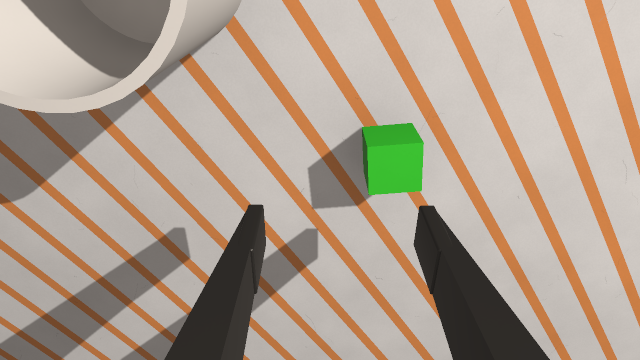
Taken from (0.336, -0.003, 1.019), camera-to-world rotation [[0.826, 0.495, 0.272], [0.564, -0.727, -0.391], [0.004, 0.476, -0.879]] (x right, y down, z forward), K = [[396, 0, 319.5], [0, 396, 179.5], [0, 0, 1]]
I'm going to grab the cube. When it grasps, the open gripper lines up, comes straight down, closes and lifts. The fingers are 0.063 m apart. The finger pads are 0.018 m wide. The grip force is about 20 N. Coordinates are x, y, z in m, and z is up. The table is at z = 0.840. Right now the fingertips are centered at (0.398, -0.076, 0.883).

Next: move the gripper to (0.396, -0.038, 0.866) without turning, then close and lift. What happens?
The fingers miss it, and close on air.

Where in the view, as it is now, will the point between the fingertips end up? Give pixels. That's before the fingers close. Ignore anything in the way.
(388, 138)

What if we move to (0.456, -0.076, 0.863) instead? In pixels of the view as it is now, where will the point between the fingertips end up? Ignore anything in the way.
(433, 256)
